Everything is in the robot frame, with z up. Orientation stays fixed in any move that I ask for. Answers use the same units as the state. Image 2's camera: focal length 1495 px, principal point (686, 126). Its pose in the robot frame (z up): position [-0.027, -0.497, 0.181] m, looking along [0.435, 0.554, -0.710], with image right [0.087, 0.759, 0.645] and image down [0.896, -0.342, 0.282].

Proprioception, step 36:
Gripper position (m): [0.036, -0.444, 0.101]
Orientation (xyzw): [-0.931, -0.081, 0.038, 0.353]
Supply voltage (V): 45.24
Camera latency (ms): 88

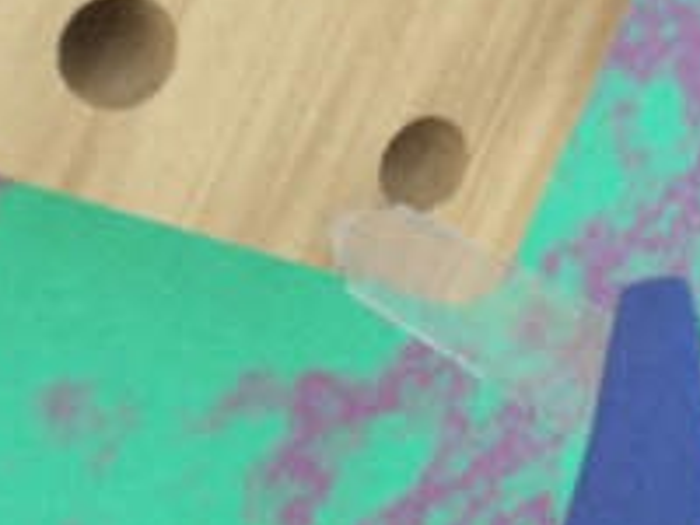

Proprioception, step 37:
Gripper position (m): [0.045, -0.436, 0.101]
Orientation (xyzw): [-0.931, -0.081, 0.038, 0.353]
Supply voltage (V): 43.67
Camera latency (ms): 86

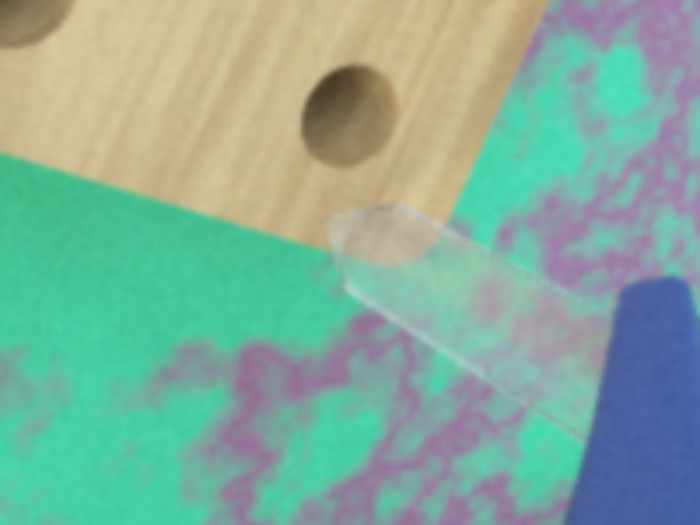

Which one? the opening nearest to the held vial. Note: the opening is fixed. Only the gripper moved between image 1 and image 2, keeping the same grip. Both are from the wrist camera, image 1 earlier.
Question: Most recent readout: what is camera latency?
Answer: 86 ms

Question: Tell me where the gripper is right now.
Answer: [0.045, -0.436, 0.101]
